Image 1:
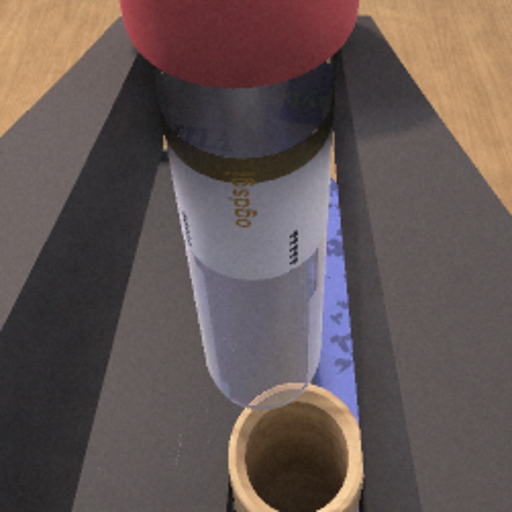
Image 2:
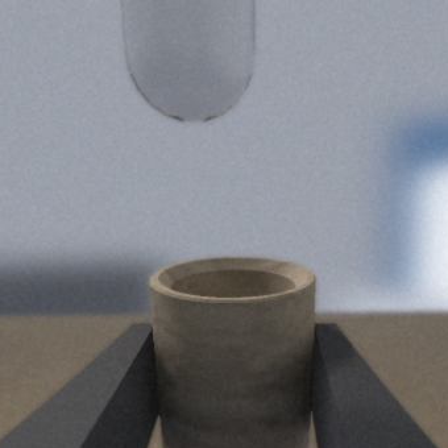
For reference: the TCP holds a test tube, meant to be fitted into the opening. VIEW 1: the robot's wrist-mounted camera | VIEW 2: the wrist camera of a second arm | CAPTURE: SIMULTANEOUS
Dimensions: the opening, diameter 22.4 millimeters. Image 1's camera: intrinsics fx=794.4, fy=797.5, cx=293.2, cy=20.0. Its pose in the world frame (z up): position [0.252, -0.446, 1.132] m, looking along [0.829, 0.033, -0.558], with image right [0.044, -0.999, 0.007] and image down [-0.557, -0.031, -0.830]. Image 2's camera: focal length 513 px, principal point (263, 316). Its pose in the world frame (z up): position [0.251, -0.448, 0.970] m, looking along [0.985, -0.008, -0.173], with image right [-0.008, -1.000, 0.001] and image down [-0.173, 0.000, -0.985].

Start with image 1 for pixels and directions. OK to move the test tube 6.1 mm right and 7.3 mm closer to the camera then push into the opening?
Yes. It's already straight, so go ahead.
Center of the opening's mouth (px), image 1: (297, 452)
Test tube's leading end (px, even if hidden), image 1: (264, 369)
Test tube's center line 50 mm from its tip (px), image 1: (256, 233)
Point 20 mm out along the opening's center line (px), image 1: (297, 417)
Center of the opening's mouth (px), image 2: (233, 274)
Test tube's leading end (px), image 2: (193, 121)
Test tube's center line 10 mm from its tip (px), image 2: (190, 57)
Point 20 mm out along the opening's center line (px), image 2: (231, 157)
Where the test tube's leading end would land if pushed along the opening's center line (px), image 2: (199, 265)
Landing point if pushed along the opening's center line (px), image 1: (267, 418)
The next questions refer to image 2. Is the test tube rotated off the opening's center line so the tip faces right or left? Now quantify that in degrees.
0°
